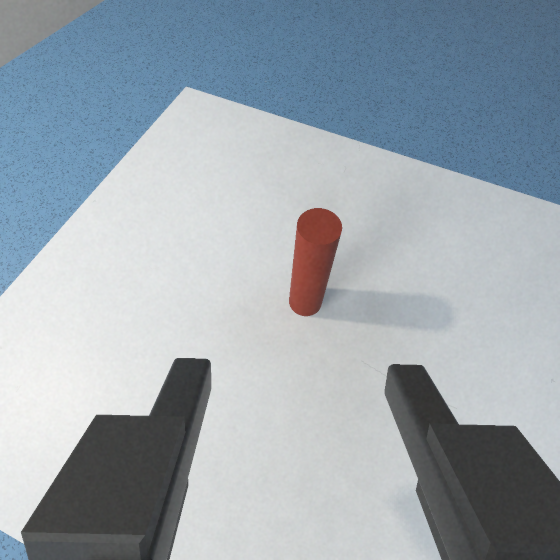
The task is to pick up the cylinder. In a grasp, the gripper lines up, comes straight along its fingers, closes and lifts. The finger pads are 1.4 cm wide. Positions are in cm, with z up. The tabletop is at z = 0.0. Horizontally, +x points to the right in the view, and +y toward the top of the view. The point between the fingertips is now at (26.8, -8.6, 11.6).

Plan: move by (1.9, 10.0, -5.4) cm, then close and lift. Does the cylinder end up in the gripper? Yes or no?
Yes

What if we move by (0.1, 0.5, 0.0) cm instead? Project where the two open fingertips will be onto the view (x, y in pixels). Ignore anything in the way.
(215, 361) and (386, 366)

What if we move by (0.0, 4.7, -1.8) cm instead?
(224, 285) and (362, 290)

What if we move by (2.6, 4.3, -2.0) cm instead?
(281, 296) and (418, 300)

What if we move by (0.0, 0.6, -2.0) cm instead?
(218, 372) and (371, 377)

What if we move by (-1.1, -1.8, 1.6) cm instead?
(164, 417) and (370, 423)

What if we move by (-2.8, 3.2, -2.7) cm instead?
(163, 322) and (302, 326)

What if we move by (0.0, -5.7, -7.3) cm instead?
(220, 542) and (360, 545)

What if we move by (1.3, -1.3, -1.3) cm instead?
(246, 419) and (414, 423)
